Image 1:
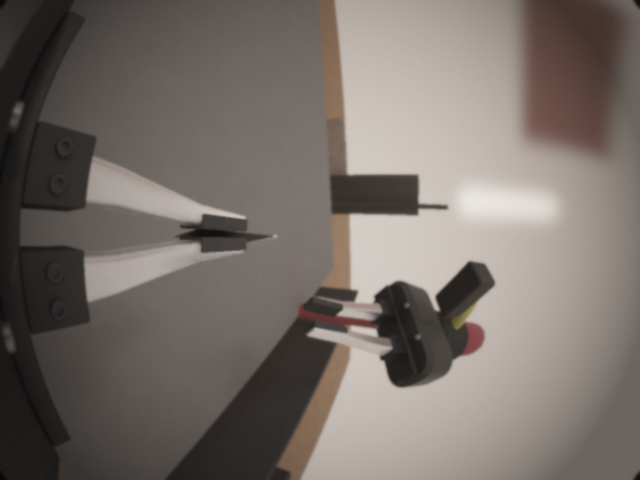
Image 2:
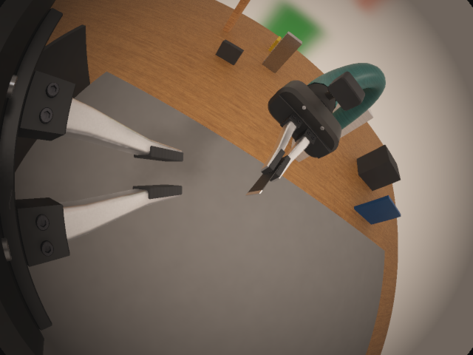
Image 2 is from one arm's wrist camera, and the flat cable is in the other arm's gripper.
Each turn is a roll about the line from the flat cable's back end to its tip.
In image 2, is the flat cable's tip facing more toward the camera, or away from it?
toward
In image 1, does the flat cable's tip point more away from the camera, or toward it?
away
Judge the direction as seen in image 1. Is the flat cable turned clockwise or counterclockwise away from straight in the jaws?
counterclockwise
